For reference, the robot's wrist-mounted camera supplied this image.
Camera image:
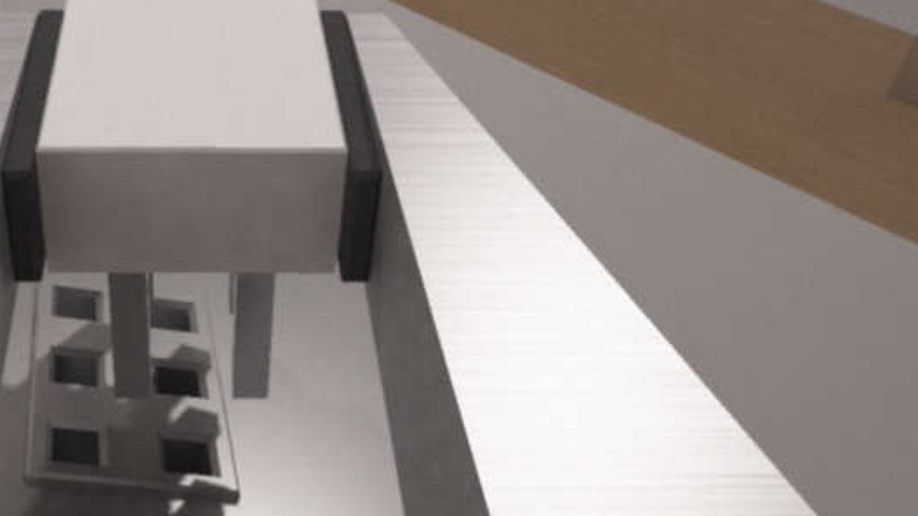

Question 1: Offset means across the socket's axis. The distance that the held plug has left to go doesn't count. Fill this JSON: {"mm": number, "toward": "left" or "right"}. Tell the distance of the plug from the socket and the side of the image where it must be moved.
{"mm": 5.0, "toward": "left"}
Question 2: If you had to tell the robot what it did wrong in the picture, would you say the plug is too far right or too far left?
I'd say it's too far right.
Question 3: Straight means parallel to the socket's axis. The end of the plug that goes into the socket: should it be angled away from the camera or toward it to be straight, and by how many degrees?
Toward the camera, 11°
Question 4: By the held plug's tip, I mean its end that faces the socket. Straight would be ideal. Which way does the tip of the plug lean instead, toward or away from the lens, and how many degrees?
Away from the lens, 11°
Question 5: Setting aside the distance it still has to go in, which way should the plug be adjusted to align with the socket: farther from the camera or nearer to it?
Nearer
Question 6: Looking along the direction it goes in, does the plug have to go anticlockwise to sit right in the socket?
Yes
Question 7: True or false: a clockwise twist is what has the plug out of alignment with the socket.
True
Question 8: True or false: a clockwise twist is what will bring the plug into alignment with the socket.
False
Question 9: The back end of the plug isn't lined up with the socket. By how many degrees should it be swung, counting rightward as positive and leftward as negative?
+11°
